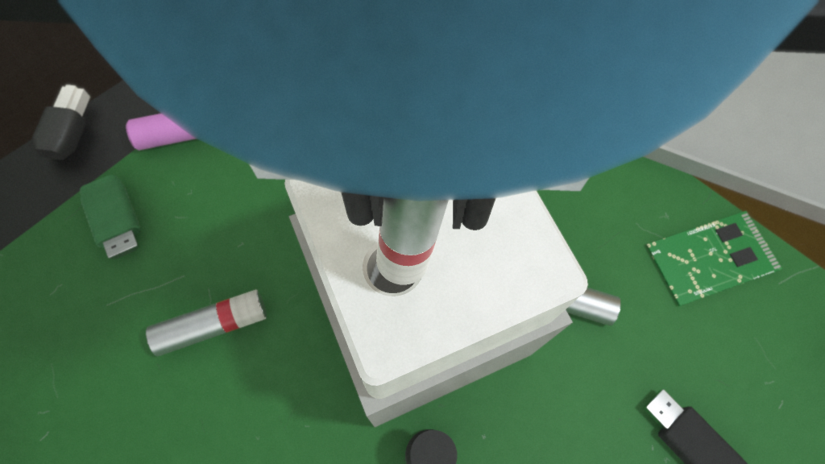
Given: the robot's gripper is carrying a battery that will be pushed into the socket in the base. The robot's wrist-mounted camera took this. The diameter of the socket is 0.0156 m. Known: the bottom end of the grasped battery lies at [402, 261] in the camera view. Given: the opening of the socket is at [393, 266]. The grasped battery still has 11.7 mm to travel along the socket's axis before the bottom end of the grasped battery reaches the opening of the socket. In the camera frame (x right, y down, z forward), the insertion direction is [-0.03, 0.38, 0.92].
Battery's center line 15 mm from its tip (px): [407, 235]
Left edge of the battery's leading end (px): [376, 260]
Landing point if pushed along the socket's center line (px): [402, 274]
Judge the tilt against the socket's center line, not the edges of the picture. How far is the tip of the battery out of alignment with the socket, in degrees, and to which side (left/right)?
5 degrees, left
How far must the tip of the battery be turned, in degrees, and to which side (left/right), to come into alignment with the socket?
5 degrees, right
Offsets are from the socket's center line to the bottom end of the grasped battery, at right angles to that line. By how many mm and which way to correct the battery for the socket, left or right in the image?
3 mm left
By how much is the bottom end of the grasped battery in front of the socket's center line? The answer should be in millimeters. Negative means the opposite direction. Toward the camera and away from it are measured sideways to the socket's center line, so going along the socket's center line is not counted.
2
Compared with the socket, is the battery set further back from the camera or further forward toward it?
Further forward
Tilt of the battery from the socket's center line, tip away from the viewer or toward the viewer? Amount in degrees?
Toward, 5°
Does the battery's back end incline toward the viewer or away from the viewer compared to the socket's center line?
Away
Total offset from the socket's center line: 4 mm
